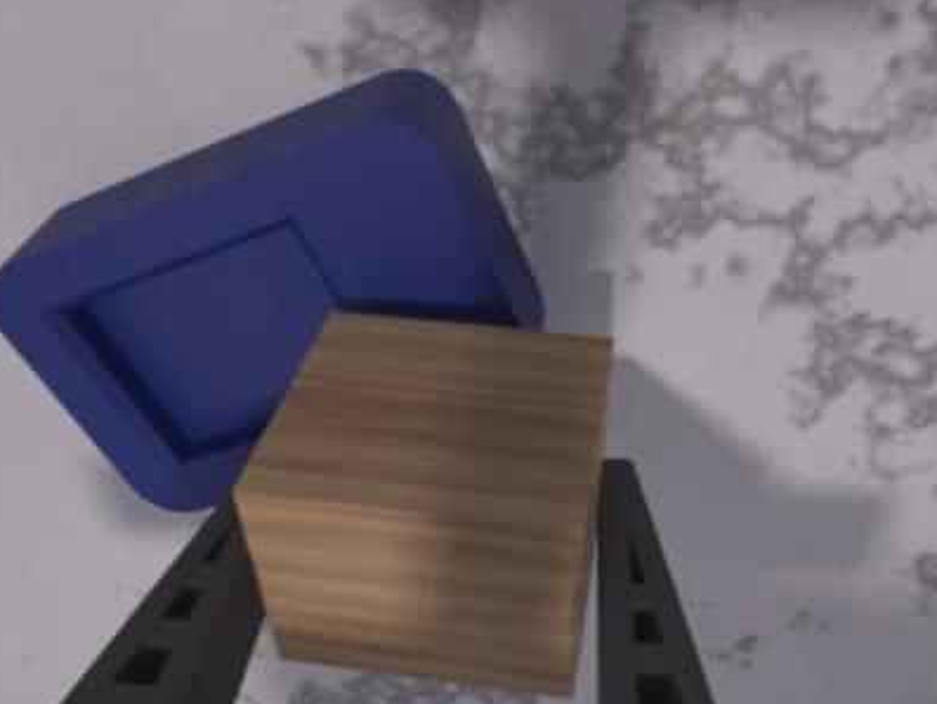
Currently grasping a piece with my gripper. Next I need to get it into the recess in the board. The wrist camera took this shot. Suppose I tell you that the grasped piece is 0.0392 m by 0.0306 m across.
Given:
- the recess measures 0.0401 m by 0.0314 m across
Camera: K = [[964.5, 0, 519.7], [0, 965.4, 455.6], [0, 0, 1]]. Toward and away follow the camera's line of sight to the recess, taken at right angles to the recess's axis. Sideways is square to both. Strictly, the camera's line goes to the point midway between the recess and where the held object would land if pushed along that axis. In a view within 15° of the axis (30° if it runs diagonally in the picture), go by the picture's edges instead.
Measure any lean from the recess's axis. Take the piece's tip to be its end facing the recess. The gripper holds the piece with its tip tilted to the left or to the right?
The tip is tilted to the right.
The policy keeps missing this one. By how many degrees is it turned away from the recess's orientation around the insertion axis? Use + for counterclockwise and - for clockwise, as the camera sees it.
-22.3°
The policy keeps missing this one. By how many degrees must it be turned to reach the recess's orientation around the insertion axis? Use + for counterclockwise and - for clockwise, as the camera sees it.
22.3°
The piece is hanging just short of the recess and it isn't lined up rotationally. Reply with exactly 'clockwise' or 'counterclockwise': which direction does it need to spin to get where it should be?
counterclockwise
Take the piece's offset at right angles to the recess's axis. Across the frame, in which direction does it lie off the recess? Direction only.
right
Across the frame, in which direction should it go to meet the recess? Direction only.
left
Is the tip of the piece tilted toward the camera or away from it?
toward
